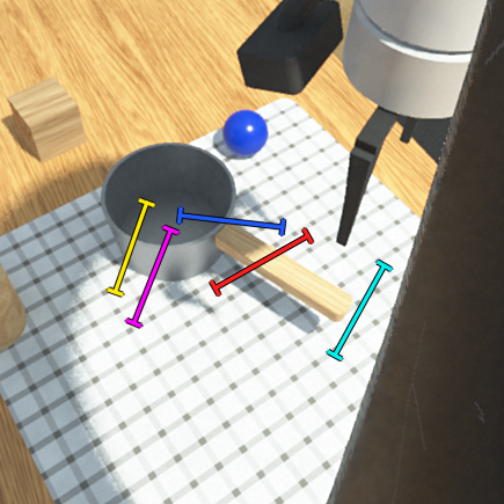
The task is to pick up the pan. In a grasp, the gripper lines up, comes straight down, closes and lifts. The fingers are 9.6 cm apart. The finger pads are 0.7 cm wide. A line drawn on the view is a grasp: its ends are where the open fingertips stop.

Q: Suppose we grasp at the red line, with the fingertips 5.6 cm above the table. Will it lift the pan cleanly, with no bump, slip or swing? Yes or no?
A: No
